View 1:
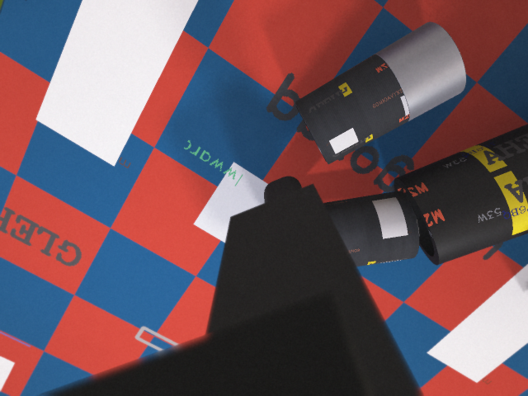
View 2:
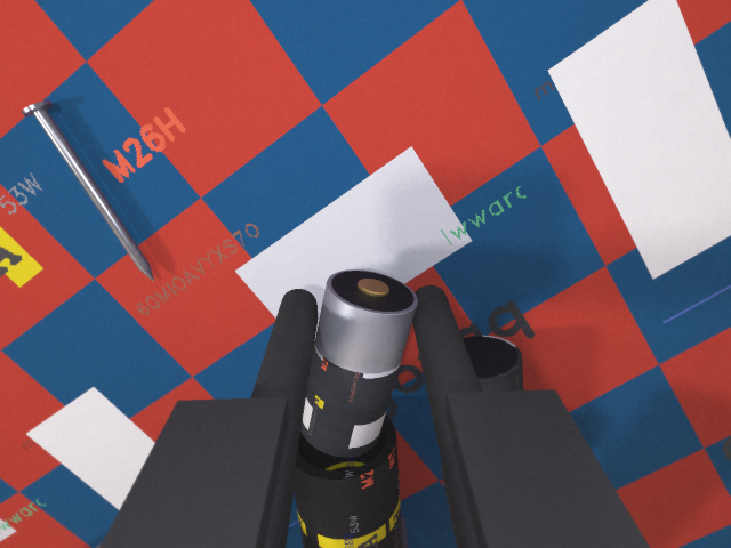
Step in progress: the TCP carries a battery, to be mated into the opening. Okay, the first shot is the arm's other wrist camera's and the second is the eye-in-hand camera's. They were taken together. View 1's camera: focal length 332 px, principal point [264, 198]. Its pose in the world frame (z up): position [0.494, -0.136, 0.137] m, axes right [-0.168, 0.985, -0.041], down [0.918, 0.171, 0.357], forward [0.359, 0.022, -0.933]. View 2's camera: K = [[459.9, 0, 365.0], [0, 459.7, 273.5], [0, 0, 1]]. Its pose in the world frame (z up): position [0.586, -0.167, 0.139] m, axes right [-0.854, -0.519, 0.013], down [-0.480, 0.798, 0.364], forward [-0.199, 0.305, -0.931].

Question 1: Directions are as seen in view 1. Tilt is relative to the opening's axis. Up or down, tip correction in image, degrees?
Up 12°

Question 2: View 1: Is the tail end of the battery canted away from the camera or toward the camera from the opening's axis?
Toward

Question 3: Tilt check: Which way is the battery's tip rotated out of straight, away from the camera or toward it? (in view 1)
The tip is rotated 11° away from the camera.

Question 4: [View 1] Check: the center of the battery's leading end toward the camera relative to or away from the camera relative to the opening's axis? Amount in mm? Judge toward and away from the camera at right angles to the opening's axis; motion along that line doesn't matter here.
1.0 mm away
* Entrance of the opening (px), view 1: [414, 220]
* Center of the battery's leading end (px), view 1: [405, 224]
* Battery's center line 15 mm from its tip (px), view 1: [365, 230]
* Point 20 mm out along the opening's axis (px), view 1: [364, 240]
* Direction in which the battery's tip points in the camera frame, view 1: [0.99, -0.16, -0.05]
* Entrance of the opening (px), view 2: [341, 436]
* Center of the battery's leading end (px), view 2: [339, 426]
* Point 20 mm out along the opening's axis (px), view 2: [336, 384]
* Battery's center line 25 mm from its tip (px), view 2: [355, 362]
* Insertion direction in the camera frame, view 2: [0.07, 0.93, 0.36]
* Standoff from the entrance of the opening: 3.5 mm
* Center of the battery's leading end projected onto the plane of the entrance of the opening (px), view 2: [340, 435]
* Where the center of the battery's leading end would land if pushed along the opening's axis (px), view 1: [414, 220]

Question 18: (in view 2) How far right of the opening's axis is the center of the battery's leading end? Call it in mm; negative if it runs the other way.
-0.4

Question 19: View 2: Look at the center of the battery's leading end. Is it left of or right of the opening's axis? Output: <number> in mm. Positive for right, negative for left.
-0.4
